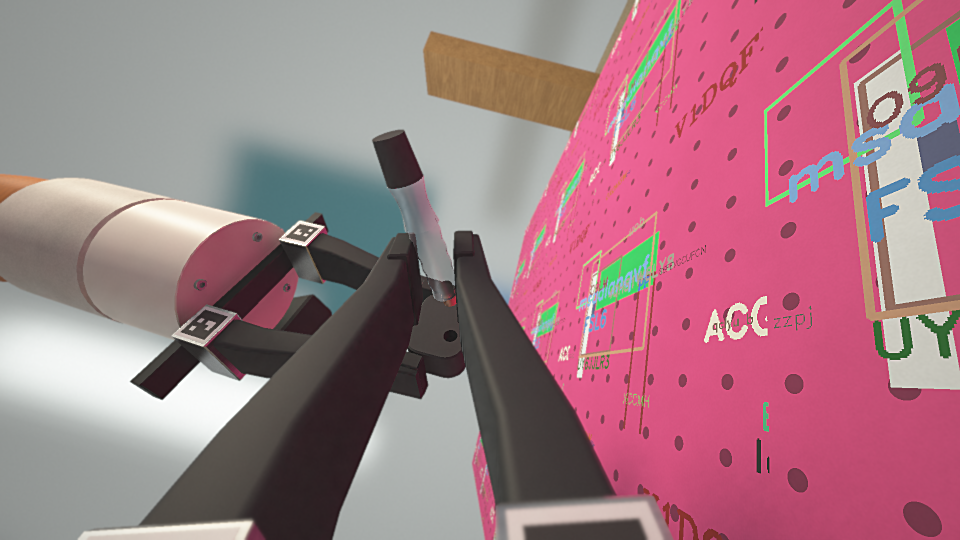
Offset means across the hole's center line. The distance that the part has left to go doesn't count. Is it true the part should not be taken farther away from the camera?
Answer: No
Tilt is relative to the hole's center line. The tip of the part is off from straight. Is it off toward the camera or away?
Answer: toward
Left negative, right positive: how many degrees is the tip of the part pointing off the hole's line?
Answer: 11°
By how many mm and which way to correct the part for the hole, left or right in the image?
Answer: 2 mm left
